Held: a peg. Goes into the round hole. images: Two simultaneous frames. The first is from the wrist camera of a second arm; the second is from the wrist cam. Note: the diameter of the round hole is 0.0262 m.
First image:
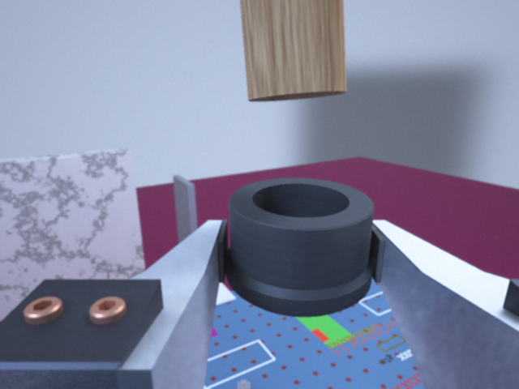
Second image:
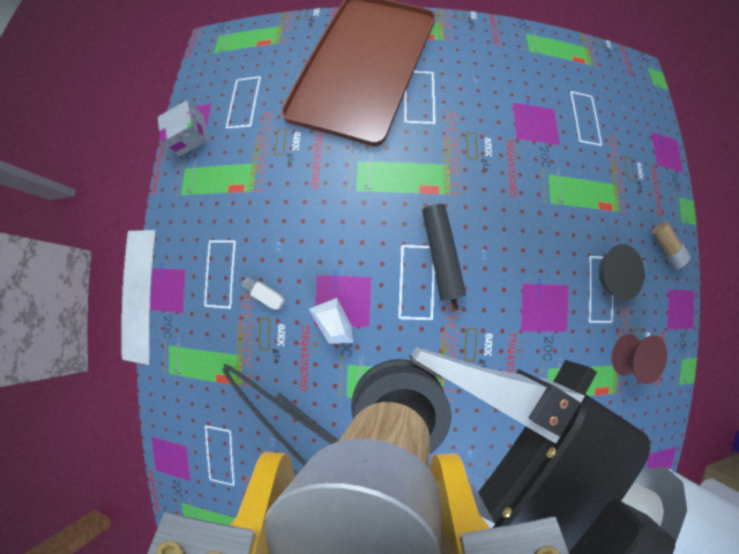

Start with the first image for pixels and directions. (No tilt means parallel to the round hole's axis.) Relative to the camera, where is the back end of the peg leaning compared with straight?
Away from the camera
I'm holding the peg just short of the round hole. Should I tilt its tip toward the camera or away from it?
Away from the camera.
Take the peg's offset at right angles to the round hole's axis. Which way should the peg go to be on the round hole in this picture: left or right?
right
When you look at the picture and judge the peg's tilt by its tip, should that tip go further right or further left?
The tip should go further left.
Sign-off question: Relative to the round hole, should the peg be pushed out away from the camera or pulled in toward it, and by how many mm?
In toward the camera, 7 mm
